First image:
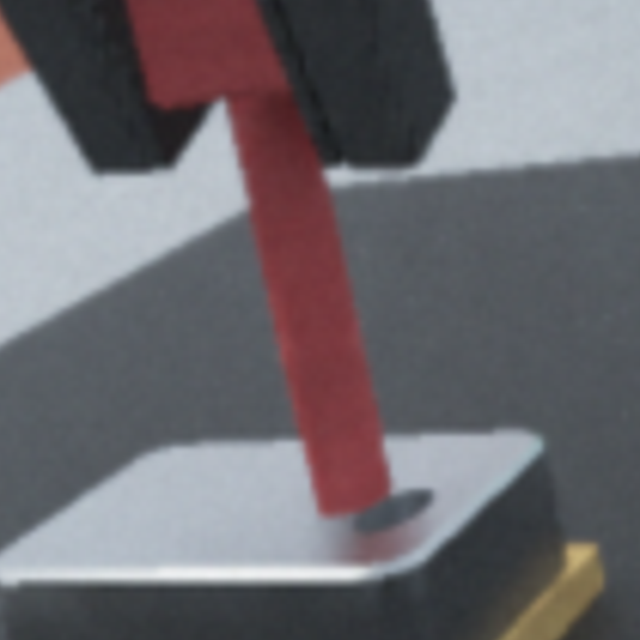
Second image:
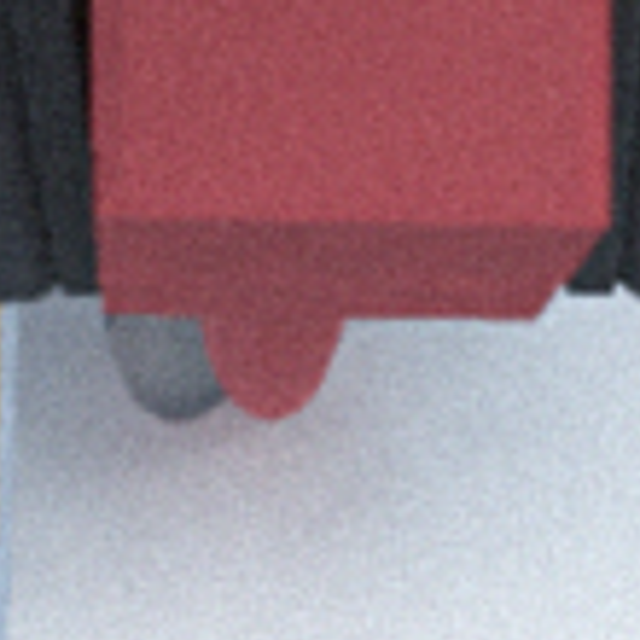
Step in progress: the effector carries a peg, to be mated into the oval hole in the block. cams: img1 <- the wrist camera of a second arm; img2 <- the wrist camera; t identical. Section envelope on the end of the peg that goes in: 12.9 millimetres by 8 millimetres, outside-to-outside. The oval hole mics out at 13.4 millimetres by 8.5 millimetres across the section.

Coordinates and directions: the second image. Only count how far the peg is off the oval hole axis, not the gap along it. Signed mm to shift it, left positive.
5.1 mm
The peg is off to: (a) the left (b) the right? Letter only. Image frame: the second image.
b
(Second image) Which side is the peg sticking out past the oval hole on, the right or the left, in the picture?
right
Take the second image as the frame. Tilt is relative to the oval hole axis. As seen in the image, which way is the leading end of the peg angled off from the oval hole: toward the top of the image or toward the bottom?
top
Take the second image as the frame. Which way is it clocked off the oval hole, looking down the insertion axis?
Counterclockwise
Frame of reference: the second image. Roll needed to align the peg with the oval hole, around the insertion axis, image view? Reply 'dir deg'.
cw 3
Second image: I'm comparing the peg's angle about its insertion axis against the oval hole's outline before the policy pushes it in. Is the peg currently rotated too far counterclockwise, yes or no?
Yes.
